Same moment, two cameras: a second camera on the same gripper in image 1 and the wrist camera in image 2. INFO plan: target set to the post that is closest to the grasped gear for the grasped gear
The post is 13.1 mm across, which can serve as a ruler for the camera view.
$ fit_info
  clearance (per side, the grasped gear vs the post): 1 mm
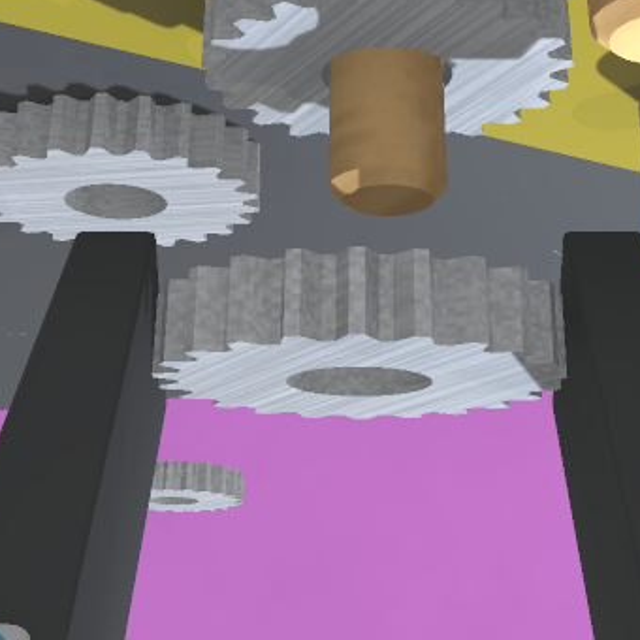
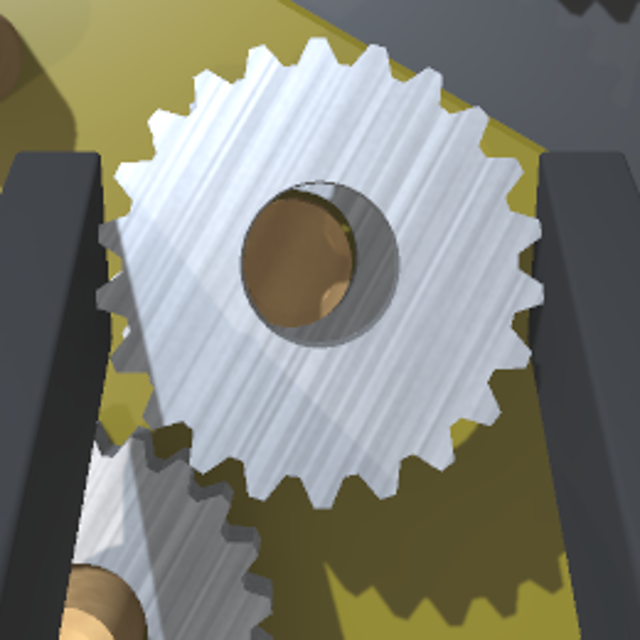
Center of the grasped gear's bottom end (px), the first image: (359, 303)
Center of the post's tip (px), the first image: (387, 200)
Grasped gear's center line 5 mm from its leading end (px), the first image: (359, 351)
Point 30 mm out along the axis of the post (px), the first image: (390, 491)
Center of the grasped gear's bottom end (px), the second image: (319, 261)
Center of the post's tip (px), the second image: (290, 264)
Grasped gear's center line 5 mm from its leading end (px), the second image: (319, 262)
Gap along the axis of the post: 11 mm
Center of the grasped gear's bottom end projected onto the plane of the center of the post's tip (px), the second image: (319, 256)
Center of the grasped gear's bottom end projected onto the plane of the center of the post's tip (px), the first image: (360, 203)

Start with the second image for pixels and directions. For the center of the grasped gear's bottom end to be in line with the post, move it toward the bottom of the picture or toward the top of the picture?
Down

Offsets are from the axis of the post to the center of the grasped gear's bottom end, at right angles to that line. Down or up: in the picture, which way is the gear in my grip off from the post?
up

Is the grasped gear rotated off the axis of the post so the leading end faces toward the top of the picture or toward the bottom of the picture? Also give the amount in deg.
Down, 2°

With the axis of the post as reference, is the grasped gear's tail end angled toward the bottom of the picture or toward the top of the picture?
Up

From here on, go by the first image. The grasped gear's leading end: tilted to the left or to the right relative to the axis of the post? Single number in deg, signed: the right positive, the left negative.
0
